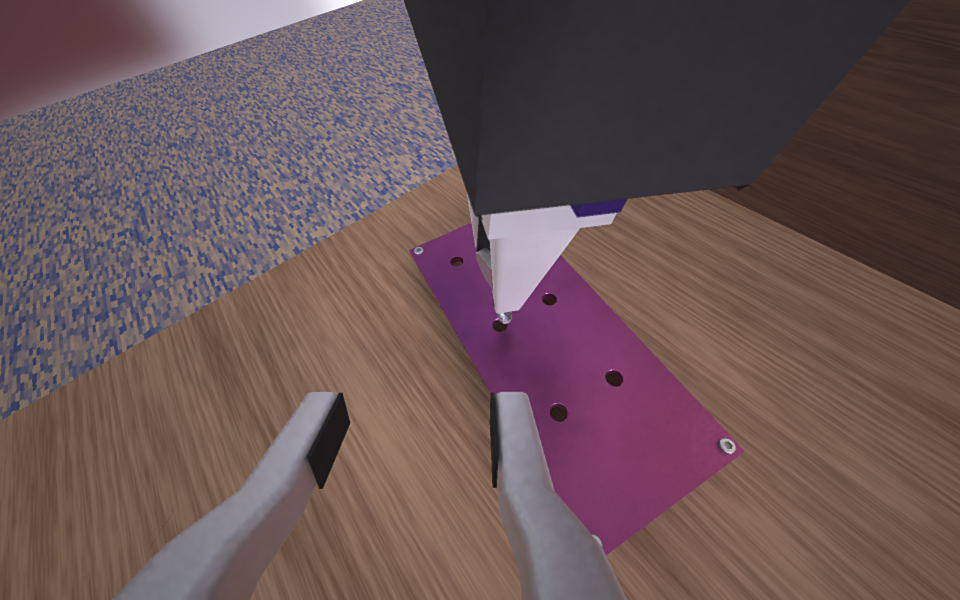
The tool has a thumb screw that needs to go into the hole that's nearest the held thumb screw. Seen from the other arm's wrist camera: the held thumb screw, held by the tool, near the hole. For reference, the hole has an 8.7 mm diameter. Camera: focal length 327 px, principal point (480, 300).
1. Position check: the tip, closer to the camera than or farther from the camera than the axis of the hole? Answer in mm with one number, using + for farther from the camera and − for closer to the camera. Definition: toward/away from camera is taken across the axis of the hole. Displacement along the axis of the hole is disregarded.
-1.0
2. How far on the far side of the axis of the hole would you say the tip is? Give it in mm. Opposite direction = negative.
-1.0
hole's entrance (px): (499, 325)
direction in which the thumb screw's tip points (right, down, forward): [0.17, 0.52, 0.84]
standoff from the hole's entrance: 10.1 mm
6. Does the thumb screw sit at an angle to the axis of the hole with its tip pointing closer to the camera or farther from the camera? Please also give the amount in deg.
Unclear from this view: probably between 25° closer and 11° farther. A closer look or another angle would help.
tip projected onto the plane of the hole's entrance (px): (505, 326)
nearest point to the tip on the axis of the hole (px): (499, 316)
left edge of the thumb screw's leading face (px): (498, 318)
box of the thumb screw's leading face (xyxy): [498, 311, 512, 323]
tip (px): (505, 317)
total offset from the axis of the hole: 3.4 mm
